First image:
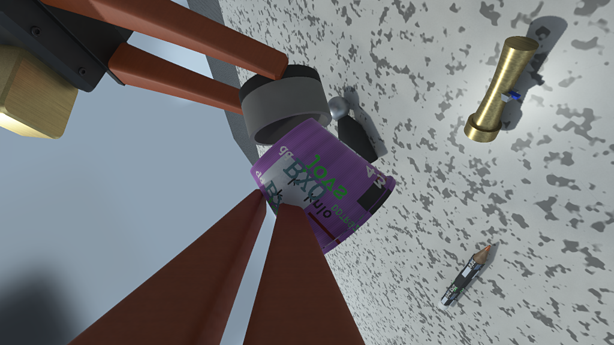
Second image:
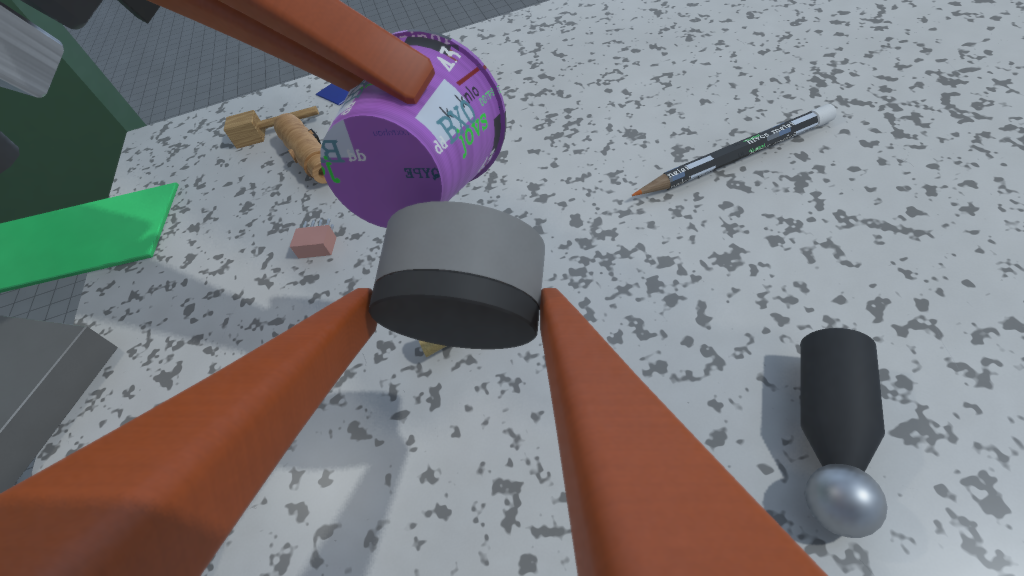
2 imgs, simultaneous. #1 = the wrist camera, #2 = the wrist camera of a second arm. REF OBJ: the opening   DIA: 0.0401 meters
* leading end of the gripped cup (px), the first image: (281,145)
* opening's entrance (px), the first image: (291,130)
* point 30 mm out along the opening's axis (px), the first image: (306,184)
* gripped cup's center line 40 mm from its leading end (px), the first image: (341,214)
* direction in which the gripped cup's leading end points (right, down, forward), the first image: [-0.65, -0.76, 0.01]
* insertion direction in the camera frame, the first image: [-0.27, -0.95, 0.17]
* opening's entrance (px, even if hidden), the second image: (466,242)
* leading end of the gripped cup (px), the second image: (380,177)
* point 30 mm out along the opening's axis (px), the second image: (480,155)
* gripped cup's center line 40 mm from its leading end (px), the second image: (426,118)
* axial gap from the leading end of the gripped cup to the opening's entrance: 14 mm
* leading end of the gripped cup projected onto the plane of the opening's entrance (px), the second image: (370,221)
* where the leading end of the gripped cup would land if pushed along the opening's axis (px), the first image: (273,115)
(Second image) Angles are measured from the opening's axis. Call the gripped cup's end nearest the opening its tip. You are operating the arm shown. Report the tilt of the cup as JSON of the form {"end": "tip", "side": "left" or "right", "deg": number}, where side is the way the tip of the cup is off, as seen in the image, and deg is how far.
{"end": "tip", "side": "left", "deg": 12}
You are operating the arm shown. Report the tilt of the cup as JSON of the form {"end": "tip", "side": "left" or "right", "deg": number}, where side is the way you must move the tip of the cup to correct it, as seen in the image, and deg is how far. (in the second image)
{"end": "tip", "side": "right", "deg": 12}
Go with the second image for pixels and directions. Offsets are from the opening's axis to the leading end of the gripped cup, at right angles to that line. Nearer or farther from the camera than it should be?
nearer
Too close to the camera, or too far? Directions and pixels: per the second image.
Too close.
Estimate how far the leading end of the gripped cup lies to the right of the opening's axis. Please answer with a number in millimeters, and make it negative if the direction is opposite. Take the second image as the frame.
-27
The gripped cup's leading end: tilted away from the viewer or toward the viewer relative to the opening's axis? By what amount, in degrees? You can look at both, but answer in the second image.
toward, 24°
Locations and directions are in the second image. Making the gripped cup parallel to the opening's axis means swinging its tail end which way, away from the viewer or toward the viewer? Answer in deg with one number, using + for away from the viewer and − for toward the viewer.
-24
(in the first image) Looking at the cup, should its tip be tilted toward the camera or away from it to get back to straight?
away
